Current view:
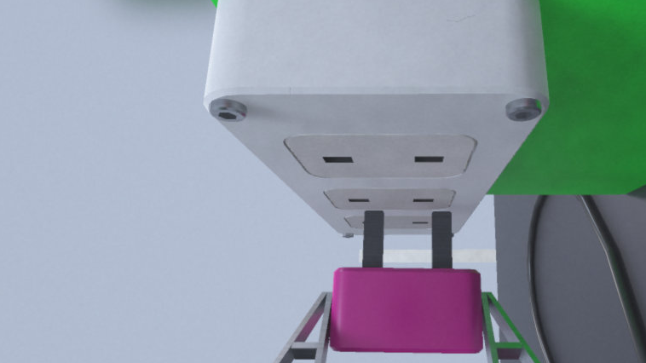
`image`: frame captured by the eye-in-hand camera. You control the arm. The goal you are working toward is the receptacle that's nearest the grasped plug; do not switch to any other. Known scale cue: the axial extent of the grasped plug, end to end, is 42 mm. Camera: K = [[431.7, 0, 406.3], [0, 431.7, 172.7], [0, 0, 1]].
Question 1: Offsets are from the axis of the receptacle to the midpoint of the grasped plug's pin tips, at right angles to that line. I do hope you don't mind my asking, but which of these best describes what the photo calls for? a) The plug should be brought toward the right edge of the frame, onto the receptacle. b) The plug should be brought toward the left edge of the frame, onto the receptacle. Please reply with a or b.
b
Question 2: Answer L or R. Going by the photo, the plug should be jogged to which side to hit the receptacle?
L
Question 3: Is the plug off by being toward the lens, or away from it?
Toward the lens, 4.0 mm.
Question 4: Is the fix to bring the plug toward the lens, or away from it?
Away from the lens, 4.0 mm.
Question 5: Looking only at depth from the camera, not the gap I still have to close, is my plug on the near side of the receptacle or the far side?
It's on the near side.
